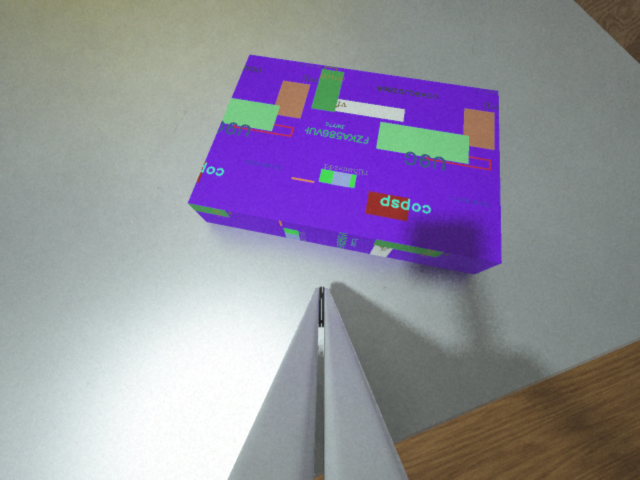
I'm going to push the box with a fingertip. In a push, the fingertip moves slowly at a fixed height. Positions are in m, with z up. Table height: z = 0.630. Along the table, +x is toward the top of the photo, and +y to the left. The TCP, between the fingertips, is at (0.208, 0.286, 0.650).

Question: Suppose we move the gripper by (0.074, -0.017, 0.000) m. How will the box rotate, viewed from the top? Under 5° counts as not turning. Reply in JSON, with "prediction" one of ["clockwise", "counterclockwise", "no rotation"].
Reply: {"prediction": "no rotation"}

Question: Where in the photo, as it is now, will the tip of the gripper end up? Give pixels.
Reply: (349, 171)

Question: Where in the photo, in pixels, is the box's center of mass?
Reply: (353, 156)
